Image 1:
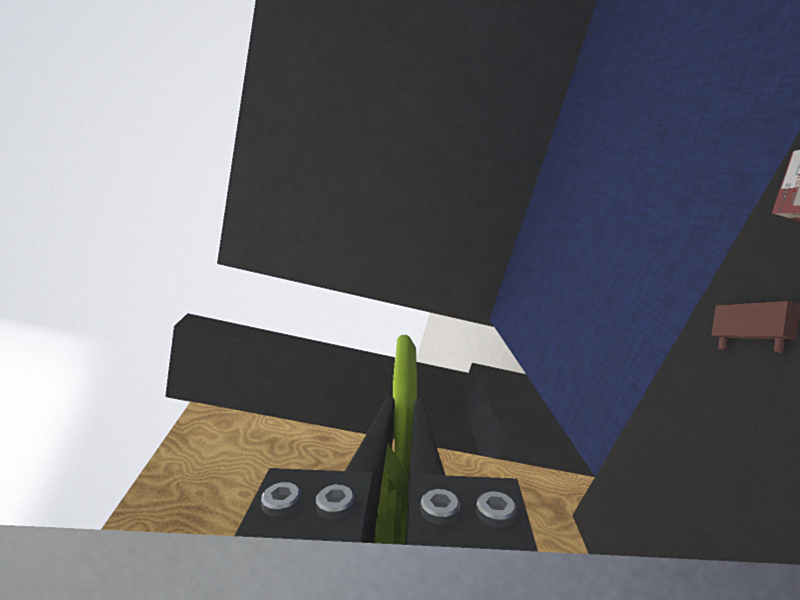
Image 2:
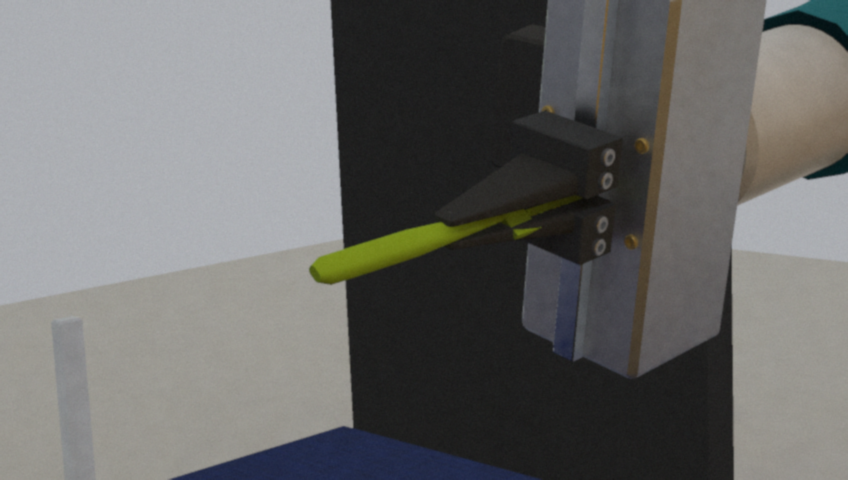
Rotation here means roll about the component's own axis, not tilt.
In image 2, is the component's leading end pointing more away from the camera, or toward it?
Toward
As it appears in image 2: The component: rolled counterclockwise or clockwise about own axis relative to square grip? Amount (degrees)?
30° clockwise
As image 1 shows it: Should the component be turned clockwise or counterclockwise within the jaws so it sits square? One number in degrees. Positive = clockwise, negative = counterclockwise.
30
